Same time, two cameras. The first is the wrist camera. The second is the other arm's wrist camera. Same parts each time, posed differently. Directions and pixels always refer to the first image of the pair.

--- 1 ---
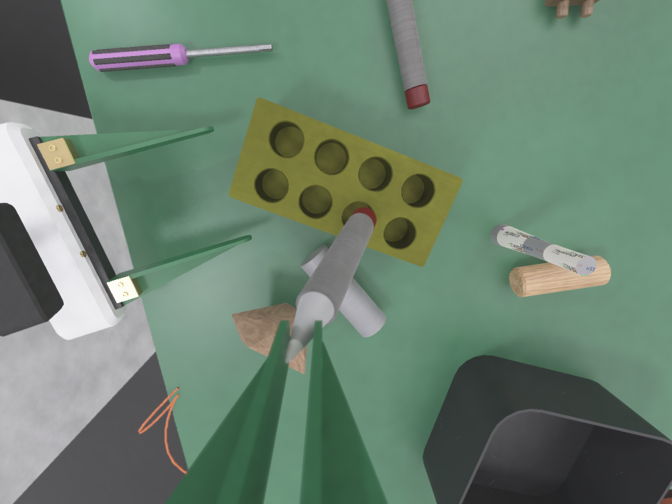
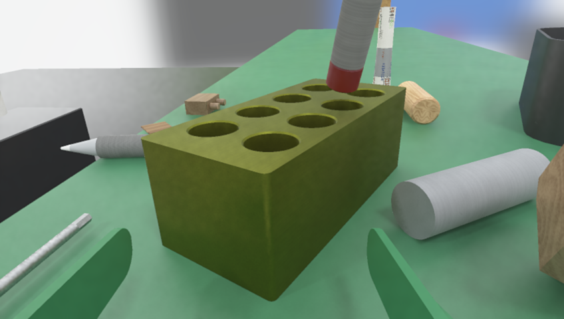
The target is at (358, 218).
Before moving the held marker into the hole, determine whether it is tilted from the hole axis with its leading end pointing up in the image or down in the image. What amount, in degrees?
up, 12°
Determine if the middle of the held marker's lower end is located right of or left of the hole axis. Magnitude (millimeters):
right, 2.9 mm
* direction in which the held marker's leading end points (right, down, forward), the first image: [0.26, -0.43, 0.87]

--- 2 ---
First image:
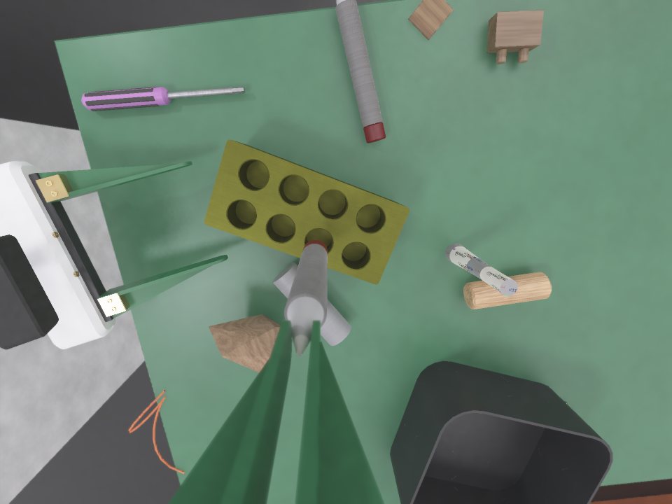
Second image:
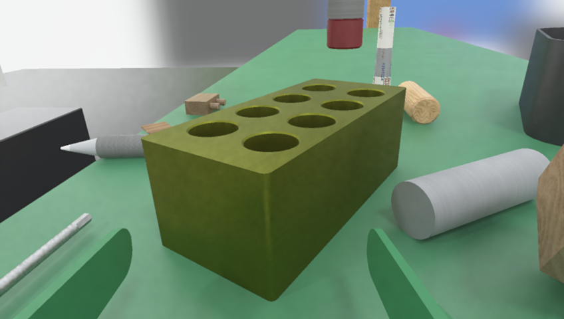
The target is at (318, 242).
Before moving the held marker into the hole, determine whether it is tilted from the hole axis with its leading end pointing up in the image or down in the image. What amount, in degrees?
0°
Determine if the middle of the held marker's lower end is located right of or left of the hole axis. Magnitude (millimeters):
left, 1.9 mm
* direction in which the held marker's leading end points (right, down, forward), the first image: [-0.01, -0.25, 0.97]

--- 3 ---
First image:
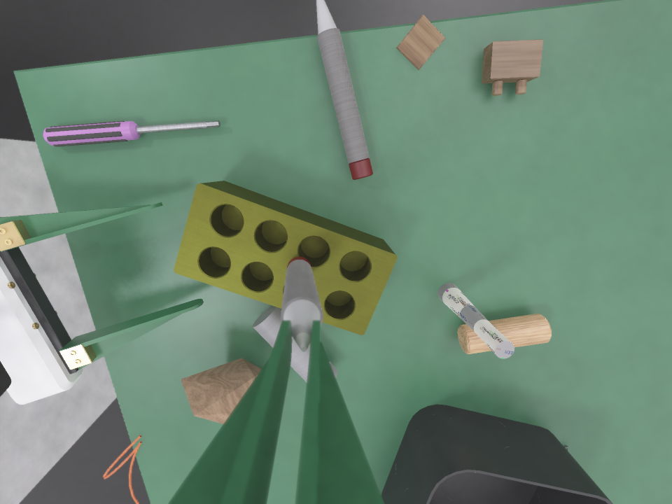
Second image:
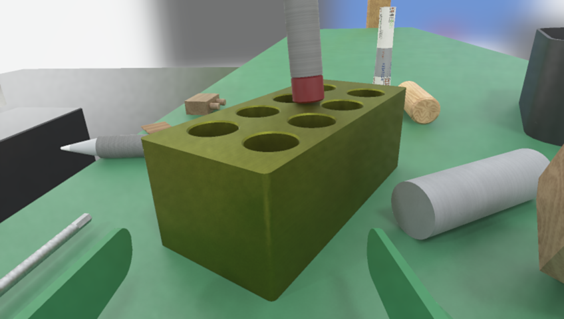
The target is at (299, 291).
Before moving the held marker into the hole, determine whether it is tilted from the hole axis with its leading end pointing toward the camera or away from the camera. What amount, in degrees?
away, 7°
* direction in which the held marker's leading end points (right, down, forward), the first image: [-0.11, -0.15, 0.98]

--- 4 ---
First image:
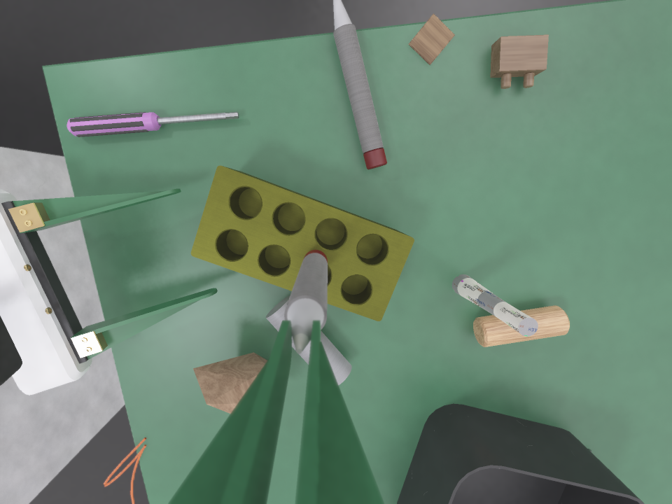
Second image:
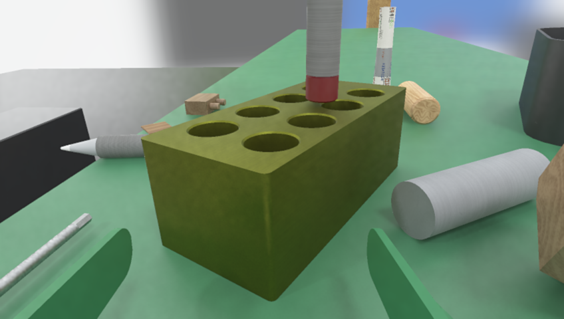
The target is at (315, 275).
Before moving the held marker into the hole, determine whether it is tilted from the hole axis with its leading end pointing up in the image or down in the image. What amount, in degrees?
up, 1°
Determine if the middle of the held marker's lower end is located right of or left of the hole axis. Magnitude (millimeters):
0.0 mm
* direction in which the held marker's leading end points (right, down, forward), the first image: [-0.01, -0.19, 0.98]

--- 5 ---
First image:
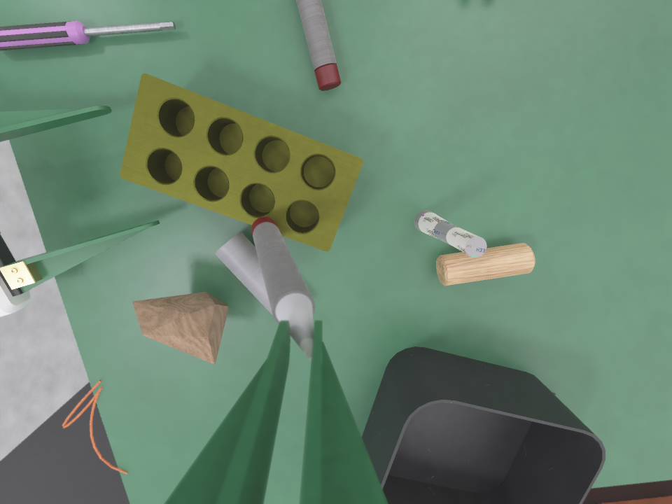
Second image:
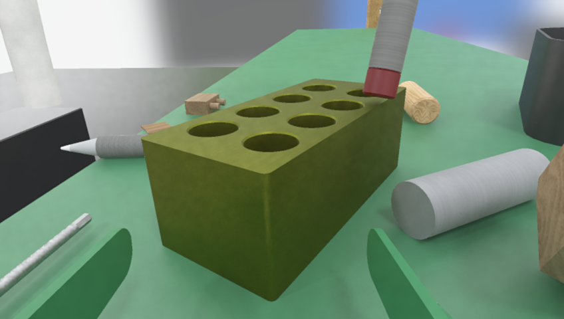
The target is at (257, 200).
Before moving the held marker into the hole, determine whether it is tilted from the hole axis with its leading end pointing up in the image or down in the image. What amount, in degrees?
up, 9°
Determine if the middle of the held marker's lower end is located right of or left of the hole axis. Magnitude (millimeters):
right, 4.5 mm
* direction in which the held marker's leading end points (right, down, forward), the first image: [-0.29, -0.37, 0.88]

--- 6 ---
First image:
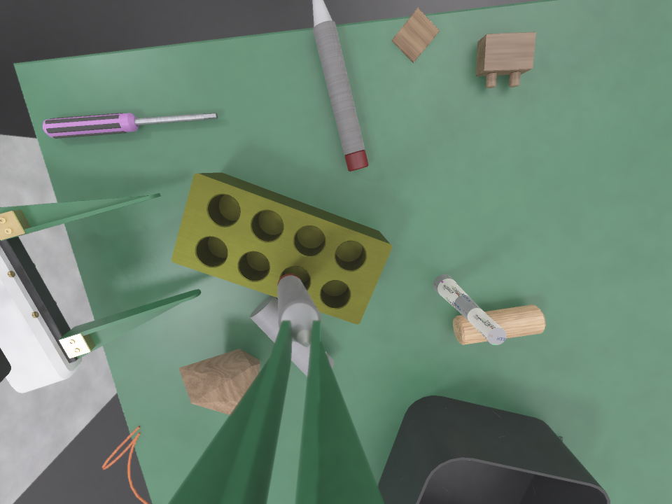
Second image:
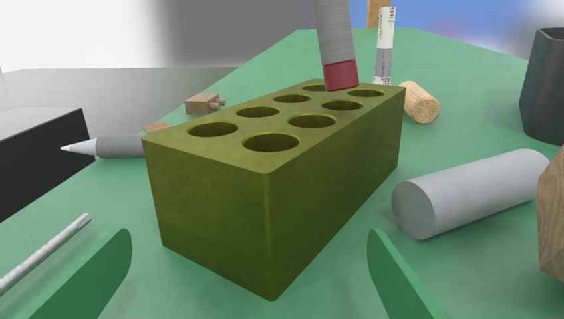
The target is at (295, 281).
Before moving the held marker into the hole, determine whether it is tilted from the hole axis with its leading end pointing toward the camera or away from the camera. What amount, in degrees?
away, 14°
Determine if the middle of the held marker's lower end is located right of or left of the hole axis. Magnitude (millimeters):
left, 3.0 mm
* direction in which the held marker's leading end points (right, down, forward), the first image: [-0.17, -0.05, 0.98]
